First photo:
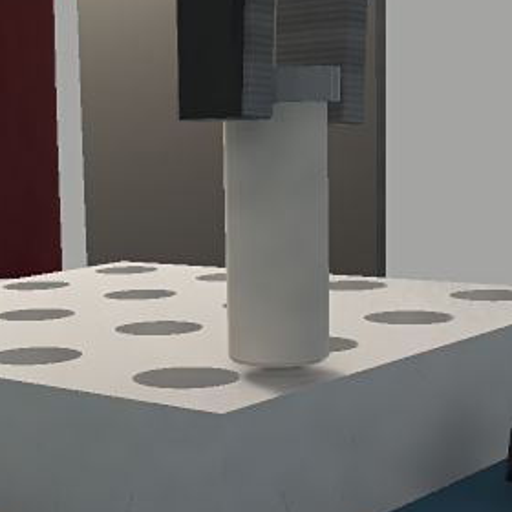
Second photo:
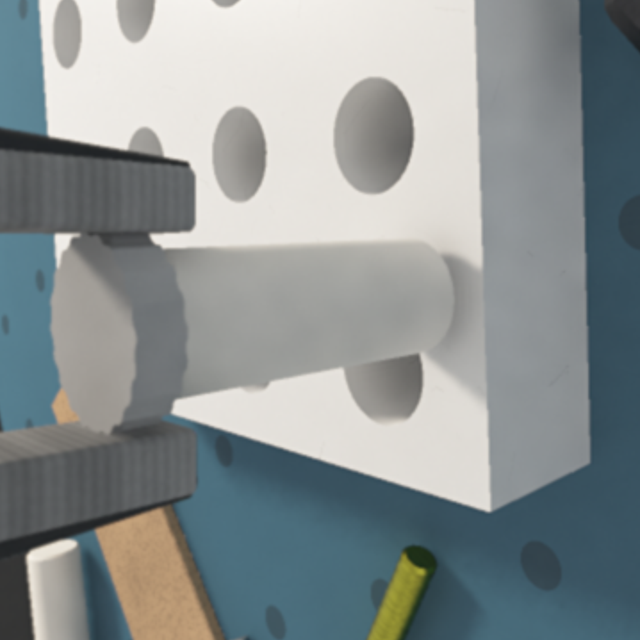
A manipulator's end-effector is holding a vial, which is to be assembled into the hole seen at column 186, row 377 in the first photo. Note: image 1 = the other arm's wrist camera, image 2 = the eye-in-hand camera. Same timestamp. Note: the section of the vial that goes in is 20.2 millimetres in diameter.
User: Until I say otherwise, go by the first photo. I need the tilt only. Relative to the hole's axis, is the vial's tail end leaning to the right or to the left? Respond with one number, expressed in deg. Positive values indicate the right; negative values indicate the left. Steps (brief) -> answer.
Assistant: Tip at [278, 359]
50 mm back along its center line: [274, 110]
If it were straight, that would be at [274, 110]
The difference has a component of 0.2 px to the left
At about 5.17 px/mm, that's 0.2 / 5.17 = 0.0 mm
Its tail end leans asin(0.0 / 50) = 0° that way
=> 0
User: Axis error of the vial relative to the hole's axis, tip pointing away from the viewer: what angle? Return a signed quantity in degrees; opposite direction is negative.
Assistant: -2
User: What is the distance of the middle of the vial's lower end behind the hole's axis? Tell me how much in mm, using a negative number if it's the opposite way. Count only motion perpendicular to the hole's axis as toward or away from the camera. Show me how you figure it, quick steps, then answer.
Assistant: The first photo: tip at [278, 359], hole at [186, 377]
The second photo: tip at [414, 295], hole at [381, 368]
Let g be the gap along the axis, d the offset away from the first photo's camera, and s the offset to the right in the first photo
s ≈ 18.4 mm
In the first photo it looks 3.2 mm out along the axis: 0.98 g + 0.2 d - 0.01 s = 3.2
In the second photo it looks -11.1 mm across the axis (down is positive): -0.93 d - 0.36 s = -11.1
Solving: g = 2.5 mm, d = 4.8 mm
=> 4.8
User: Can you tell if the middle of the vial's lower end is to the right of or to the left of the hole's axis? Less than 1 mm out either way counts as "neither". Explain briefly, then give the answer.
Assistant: Tip at [278, 359], hole at [186, 377]
Gap along the axis ≈ 2.4 mm
Pushed straight in, it lands at [278, 371]
Its miss has a component of 92.2 px to the right
Scale that way ≈ 5.01 px/mm
Offset = 92.2 / 5.01 = 18.4 mm
=> Right
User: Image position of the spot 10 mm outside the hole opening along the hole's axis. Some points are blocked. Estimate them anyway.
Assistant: [185, 328]
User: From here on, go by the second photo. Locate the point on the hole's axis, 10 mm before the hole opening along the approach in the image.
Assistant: [341, 378]
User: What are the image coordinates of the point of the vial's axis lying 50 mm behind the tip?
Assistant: [148, 326]
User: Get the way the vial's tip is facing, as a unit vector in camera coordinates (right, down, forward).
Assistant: [0.72, -0.05, 0.69]
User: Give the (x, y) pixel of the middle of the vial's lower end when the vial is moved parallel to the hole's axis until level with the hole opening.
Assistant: [424, 293]
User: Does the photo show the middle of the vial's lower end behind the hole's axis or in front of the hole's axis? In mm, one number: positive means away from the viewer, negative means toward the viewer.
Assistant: -14.8
